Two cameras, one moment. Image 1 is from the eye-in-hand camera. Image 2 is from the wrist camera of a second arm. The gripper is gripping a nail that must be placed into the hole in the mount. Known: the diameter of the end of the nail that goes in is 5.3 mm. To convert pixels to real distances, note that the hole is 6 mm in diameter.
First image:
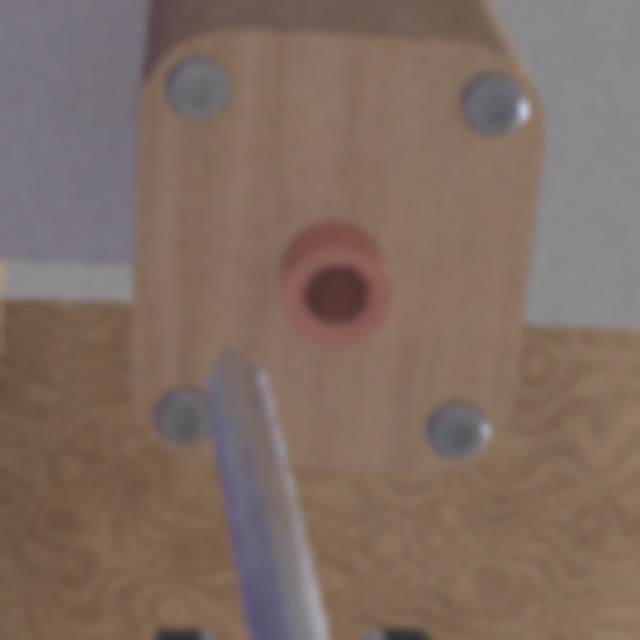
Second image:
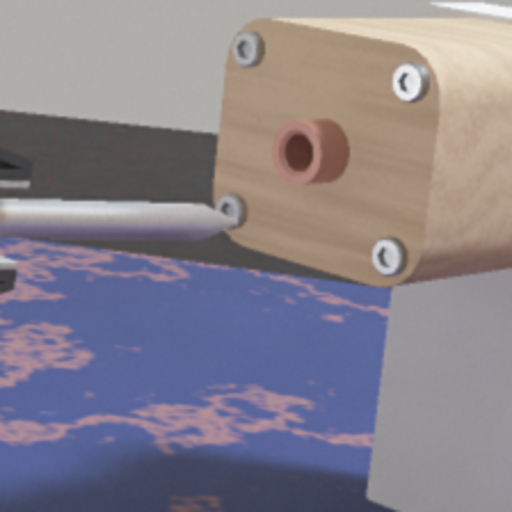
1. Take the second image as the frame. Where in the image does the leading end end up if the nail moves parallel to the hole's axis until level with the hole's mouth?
(288, 216)
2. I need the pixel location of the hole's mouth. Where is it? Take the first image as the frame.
(336, 298)
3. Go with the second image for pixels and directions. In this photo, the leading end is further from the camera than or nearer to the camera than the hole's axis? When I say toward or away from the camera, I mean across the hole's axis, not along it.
further
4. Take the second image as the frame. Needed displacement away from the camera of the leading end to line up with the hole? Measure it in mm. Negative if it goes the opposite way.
-2.8
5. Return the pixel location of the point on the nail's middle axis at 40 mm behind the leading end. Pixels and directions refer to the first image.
(278, 591)
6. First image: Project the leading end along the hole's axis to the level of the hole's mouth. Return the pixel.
(226, 292)
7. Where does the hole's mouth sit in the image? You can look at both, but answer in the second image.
(296, 153)
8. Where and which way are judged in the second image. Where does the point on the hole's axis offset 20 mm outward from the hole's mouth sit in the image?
(206, 159)
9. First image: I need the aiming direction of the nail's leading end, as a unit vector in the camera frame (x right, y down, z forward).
[0.00, -0.55, 0.84]
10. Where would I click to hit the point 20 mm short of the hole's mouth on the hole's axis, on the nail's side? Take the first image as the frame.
(349, 395)
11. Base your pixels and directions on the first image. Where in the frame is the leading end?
(227, 347)
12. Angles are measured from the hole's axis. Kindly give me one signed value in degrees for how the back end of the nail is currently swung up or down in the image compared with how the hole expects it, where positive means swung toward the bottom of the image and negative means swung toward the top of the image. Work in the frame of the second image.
-5°
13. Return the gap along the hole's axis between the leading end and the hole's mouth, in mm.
12.0 mm
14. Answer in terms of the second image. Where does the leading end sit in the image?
(236, 222)
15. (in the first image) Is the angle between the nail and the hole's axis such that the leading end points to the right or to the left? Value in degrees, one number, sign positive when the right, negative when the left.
-5
